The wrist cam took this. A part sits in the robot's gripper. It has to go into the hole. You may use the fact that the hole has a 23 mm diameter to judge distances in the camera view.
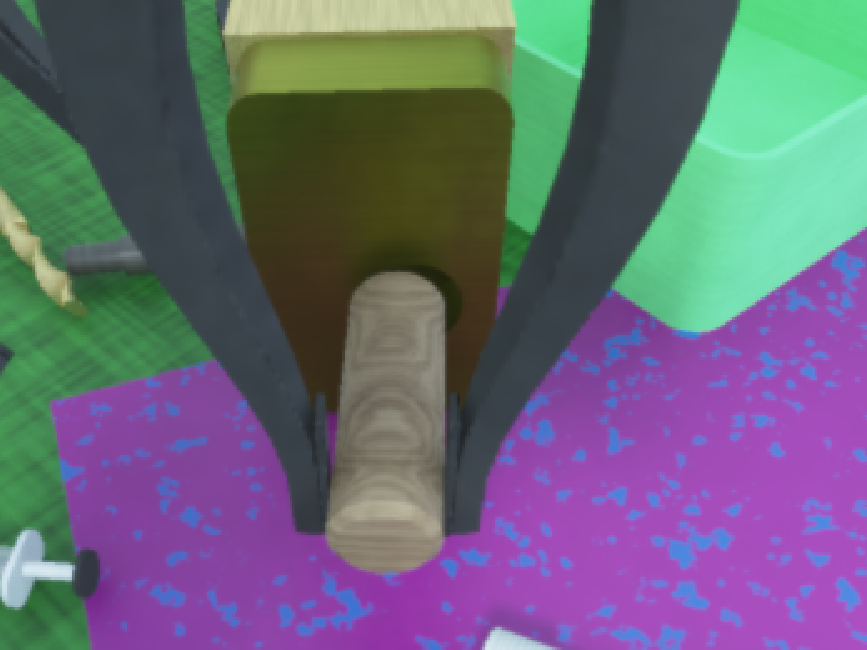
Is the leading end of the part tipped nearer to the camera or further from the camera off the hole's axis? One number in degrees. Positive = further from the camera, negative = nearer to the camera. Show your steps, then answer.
If it were straight, the part would be seen about 40° from end-on
It's seen about 38° from end-on
Its rear end leans 40 - 38 = 2° nearer to the camera, so its leading end points further from the camera
So: 2
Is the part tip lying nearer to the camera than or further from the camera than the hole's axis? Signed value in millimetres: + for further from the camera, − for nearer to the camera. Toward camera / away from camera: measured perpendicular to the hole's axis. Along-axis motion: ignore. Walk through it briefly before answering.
Leading end at [397, 306], hole at [413, 306]
Gap along the axis ≈ 3.9 mm
Pushed straight in, it lands at [397, 294]
Its miss has a component of 11.9 px nearer to the camera
Scale that way ≈ 3.48 px/mm
Offset = 11.9 / 3.48 = 3.4 mm
So: -3.4
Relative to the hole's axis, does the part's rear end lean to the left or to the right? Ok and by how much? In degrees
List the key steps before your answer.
Leading end at [397, 306]
50 mm back along its center line: [388, 475]
If it were straight, that would be at [399, 480]
The difference has a component of 11.3 px to the left
At about 5.25 px/mm, that's 11.3 / 5.25 = 2.2 mm
Its rear end leans asin(2.2 / 50) = 3° that way, so its leading end points to the right
So: 3° left
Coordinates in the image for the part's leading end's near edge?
[397, 274]
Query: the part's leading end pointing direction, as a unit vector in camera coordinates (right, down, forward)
[0.04, -0.80, 0.60]
